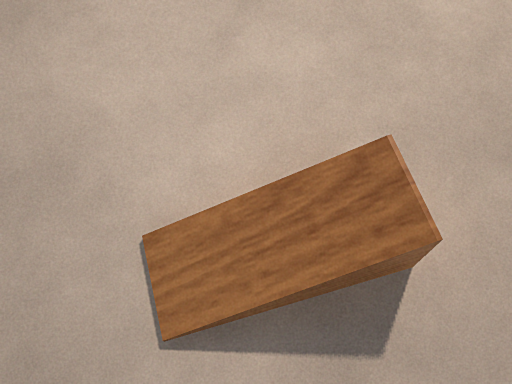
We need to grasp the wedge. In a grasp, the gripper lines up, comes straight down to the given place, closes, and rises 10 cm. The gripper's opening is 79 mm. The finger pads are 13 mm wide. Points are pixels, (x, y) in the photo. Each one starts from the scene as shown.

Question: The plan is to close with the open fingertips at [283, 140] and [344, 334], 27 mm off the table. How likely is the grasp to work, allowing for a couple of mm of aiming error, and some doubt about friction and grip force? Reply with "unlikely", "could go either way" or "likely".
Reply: could go either way

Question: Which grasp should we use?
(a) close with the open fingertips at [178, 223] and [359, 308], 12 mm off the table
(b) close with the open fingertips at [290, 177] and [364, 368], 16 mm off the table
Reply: (b)

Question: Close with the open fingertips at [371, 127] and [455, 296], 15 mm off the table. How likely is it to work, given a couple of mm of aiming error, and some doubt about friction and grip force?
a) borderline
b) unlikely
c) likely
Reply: c

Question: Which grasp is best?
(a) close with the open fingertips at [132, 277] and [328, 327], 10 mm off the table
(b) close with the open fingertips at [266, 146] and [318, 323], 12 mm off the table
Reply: (b)

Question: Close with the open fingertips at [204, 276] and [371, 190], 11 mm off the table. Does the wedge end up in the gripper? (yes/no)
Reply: no

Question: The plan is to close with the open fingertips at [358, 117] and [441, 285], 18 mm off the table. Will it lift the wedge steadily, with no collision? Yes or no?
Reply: Yes

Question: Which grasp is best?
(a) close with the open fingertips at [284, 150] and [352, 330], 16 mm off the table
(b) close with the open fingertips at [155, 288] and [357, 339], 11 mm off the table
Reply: (a)

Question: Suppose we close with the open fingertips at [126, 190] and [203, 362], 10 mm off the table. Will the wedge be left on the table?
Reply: Yes

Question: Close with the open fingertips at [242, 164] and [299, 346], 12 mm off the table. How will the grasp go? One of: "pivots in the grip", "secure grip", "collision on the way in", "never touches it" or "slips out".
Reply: secure grip
